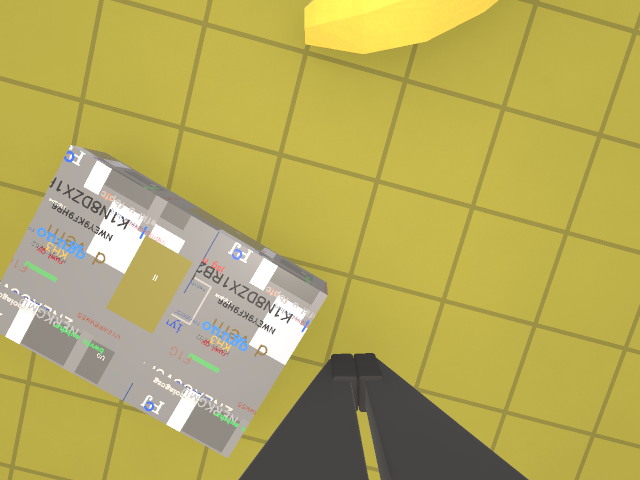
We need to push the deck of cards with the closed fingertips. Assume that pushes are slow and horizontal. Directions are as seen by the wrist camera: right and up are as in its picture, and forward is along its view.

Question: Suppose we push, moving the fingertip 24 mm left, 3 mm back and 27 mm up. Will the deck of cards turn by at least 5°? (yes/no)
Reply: yes
